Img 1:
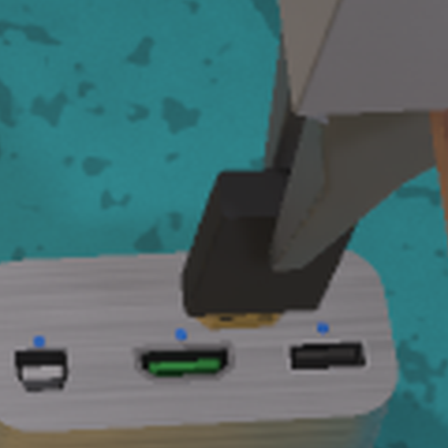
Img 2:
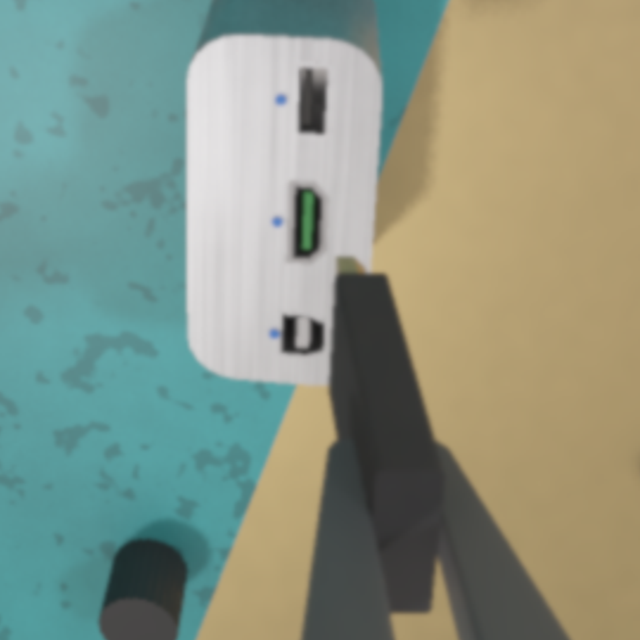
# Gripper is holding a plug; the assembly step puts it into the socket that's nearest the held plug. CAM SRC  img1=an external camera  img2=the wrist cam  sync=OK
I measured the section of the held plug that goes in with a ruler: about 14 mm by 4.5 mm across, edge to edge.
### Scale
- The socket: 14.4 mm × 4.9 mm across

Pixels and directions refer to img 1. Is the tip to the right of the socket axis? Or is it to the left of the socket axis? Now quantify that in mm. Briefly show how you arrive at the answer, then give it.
Tip at (239, 315), socket at (184, 363)
Gap along the axis ≈ 26.7 mm
Pushed straight in, it lands at (217, 398)
Its miss has a component of 40.5 px to the right
Scale that way ≈ 6.19 px/mm
Offset = 40.5 / 6.19 = 6.5 mm
Answer: right, 6.5 mm
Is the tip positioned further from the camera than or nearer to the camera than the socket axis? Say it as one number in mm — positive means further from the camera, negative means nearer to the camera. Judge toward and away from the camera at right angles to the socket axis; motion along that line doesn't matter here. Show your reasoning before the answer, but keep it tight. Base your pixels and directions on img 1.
Img 1: tip at (239, 315), socket at (184, 363)
Img 2: tip at (348, 295), socket at (307, 223)
Let g be the gap along the axis, d the offset away from img 1's camera, and s the offset to the right in img 1
s ≈ 6.5 mm
In img 1 it looks 9.2 mm out along the axis: 0.5 g + 0.86 d - 0.01 s = 9.2
In img 2 it looks 10.0 mm out along the axis: 0.52 g - 0.27 d - 0.81 s = 10.0
Solving: g = 26.8 mm, d = -4.8 mm
Answer: -4.8
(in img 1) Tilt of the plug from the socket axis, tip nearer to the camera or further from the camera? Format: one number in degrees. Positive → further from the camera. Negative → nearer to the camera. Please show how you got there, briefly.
Tip at (239, 315)
30 mm back along its center line: (271, 237)
If it were straight, that would be at (266, 214)
The difference has a component of 20.2 px nearer to the camera
At about 5.69 px/mm, that's 20.2 / 5.69 = 3.6 mm
Its rear end leans asin(3.6 / 30) = 7° that way, so its tip points further from the camera
Answer: 7
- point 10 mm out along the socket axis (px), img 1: (192, 332)
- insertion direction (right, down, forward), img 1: [0.00, 0.50, 0.87]
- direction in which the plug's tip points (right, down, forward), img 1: [-0.01, 0.38, 0.92]
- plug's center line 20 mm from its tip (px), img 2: (368, 385)
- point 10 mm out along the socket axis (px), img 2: (305, 255)
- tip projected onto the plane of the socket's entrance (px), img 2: (348, 203)
